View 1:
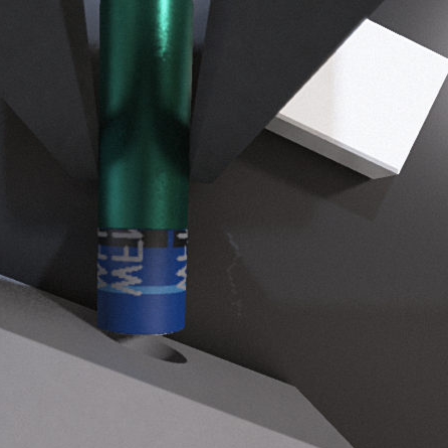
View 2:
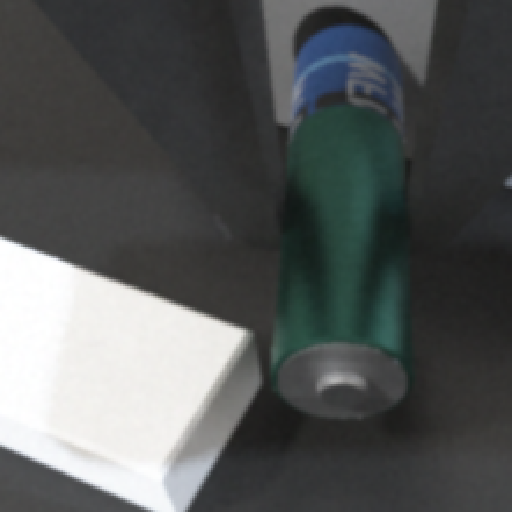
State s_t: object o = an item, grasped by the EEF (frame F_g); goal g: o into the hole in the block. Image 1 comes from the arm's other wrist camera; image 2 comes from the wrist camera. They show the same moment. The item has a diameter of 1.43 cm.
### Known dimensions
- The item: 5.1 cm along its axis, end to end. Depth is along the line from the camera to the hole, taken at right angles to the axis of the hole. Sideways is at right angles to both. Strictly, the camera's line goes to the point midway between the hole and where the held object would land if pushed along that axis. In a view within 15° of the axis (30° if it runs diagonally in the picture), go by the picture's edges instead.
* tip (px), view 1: (140,327)
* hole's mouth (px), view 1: (142,343)
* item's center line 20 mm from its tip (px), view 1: (143,203)
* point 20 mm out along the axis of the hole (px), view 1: (187,228)
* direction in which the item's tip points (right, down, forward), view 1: [-0.02, 0.99, 0.13]
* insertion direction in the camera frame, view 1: [-0.36, 0.93, 0.10]
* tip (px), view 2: (348,74)
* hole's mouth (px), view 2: (345,61)
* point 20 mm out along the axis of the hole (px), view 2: (287,155)
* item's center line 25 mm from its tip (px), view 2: (345,206)
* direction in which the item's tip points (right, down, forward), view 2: [0.01, -0.84, 0.54]
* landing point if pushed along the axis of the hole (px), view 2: (354,64)
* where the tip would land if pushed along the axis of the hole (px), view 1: (135,340)

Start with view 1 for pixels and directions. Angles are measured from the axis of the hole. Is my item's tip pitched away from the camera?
Yes.

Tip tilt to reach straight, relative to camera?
3° toward the camera.

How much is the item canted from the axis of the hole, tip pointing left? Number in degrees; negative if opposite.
-20

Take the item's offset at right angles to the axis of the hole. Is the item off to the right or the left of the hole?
It's off to the left.

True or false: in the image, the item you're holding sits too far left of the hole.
True

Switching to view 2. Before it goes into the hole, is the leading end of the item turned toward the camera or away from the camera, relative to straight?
away

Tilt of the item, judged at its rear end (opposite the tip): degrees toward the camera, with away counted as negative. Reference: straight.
10°
